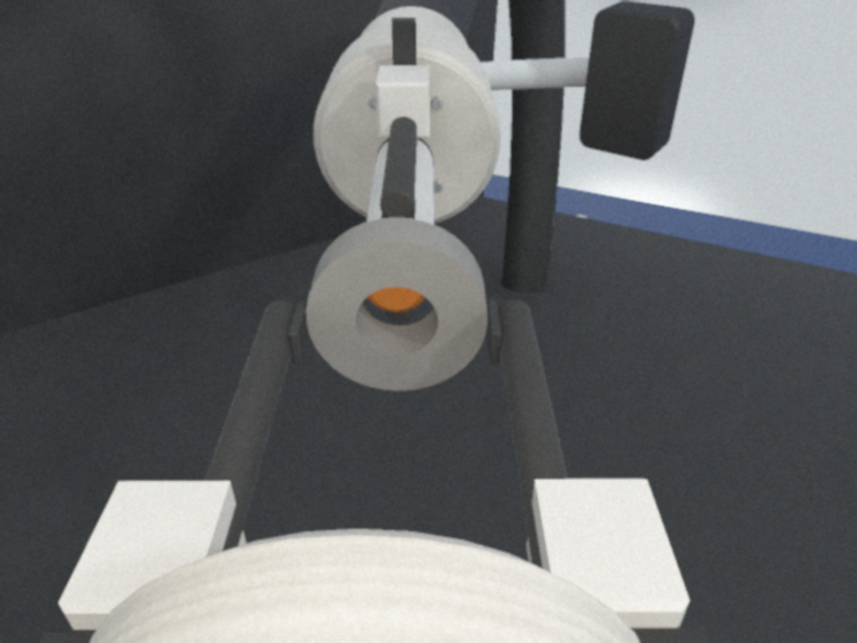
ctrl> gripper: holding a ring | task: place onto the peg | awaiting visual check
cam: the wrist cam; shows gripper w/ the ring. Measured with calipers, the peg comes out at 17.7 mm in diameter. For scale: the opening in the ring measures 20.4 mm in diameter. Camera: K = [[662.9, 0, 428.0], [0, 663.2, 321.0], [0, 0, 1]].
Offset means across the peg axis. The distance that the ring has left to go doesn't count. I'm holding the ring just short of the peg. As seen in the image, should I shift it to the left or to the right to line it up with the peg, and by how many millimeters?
To the left, 1 mm
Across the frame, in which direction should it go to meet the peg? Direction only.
left
